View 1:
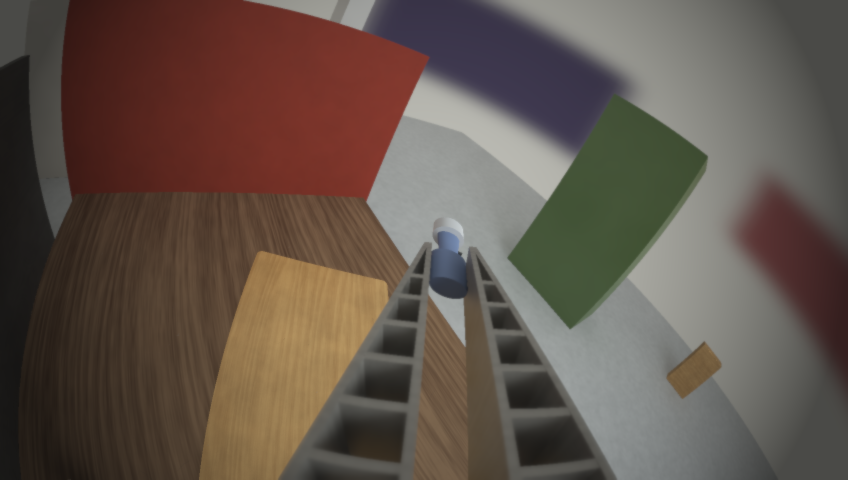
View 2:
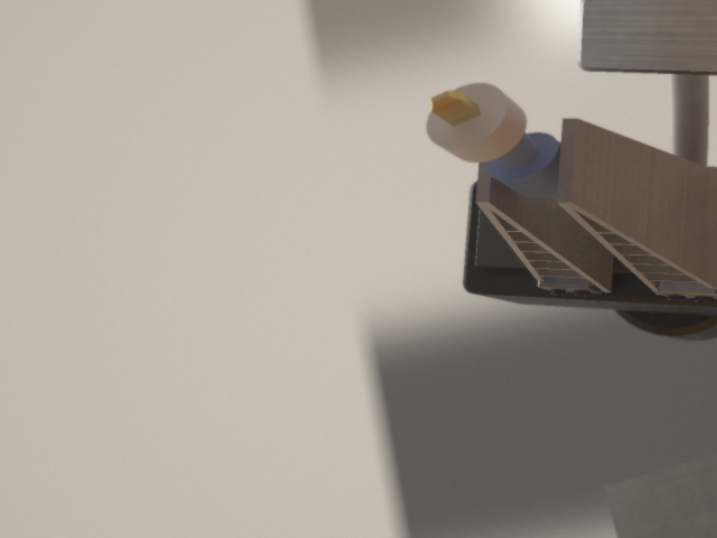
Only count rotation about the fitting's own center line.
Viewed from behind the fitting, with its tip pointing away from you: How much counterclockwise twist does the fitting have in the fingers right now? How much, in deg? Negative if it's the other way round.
-20
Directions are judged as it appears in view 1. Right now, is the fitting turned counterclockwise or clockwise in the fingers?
clockwise
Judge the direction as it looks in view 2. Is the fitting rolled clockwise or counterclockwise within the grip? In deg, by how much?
counterclockwise, 20°
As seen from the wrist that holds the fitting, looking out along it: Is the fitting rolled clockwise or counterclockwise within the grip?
clockwise
